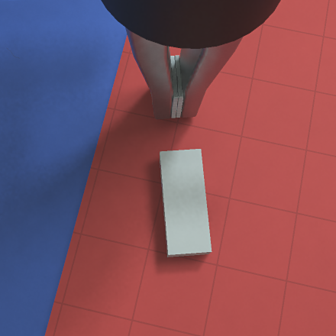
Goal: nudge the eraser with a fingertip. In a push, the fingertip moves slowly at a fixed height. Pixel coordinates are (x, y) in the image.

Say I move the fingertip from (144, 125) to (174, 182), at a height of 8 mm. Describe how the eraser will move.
It slides along with almost no turn.
